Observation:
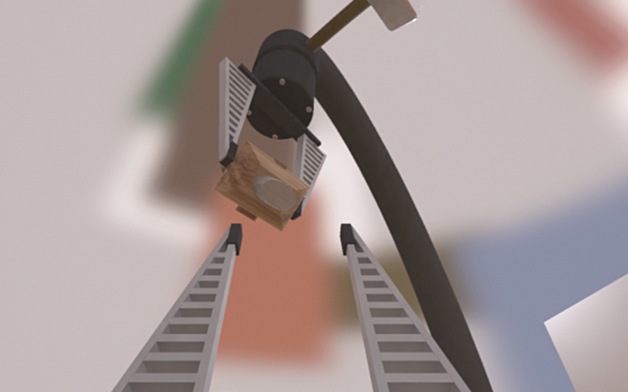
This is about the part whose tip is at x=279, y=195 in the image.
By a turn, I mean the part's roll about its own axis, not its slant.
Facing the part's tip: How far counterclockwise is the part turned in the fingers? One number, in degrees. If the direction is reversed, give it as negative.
5

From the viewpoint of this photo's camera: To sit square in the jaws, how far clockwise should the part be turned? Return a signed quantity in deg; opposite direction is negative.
5
